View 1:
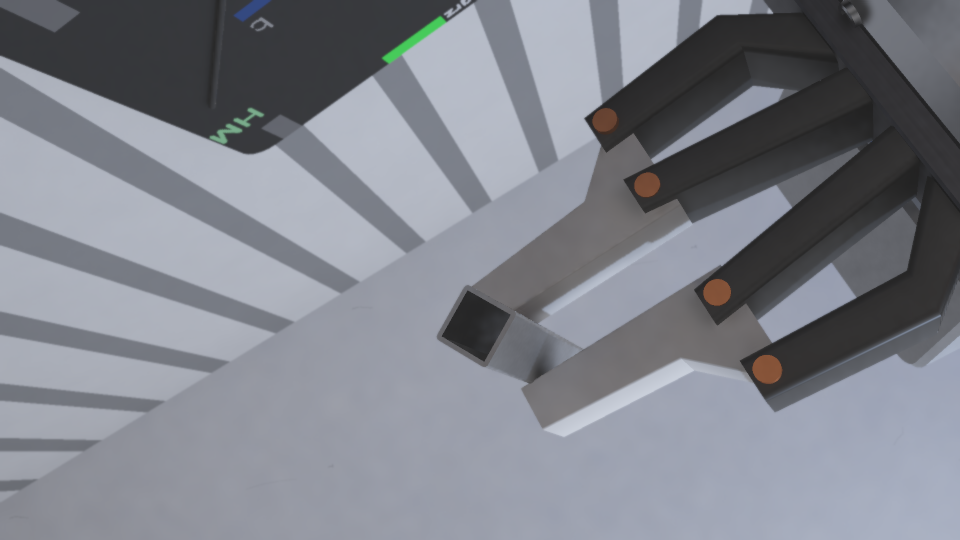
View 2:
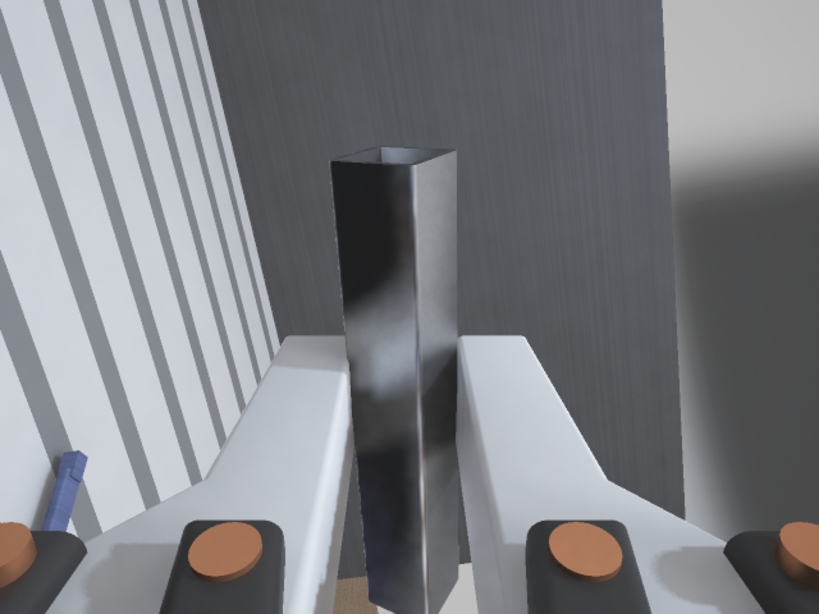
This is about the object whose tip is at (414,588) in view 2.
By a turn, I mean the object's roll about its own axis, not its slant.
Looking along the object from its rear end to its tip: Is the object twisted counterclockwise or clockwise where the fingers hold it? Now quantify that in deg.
29° clockwise

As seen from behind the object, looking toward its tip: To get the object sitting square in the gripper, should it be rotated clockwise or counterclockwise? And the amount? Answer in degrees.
29° counterclockwise

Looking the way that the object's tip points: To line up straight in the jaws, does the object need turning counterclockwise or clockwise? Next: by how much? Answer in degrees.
29° counterclockwise

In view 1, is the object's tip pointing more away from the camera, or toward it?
Toward

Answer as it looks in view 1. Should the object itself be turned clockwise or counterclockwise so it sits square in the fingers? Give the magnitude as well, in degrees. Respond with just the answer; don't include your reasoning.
29° clockwise
